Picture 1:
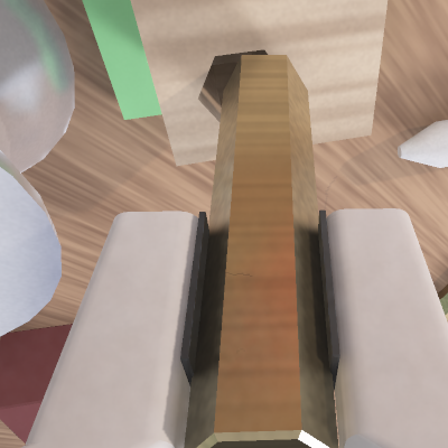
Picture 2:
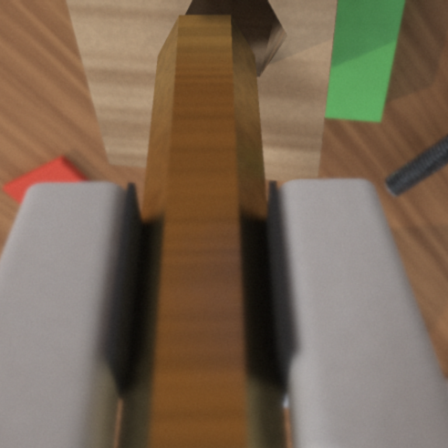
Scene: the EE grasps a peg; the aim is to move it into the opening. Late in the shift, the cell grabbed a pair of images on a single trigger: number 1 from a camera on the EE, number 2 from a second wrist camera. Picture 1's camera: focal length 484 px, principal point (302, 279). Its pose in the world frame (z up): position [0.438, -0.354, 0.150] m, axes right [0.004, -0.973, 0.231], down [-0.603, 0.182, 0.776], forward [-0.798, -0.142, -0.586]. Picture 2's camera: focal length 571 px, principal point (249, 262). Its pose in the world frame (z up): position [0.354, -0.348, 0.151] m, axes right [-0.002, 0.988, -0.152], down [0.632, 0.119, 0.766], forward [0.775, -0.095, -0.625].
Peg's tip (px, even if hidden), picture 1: (265, 89)
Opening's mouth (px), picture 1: (244, 92)
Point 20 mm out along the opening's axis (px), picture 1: (268, 173)
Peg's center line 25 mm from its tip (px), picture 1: (264, 199)
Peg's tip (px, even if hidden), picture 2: (206, 53)
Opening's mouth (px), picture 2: (232, 32)
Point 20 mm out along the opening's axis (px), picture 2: (201, 123)
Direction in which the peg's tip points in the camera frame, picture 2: [-0.04, -0.79, 0.62]
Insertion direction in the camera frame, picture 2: [0.15, -0.77, 0.62]
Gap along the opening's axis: 2.7 mm
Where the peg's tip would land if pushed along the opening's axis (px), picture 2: (210, 42)
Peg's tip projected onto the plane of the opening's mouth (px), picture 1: (262, 79)
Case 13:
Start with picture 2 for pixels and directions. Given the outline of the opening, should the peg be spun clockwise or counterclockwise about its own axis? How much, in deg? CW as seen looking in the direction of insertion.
2 degrees counterclockwise
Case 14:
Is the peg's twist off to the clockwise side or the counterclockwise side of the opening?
clockwise
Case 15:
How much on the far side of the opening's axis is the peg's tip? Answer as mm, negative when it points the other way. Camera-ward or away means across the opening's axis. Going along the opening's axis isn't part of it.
2.7
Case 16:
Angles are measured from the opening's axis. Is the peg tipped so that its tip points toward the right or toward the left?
Its tip points toward the left.
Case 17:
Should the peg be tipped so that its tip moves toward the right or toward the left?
Its tip should move toward the right.
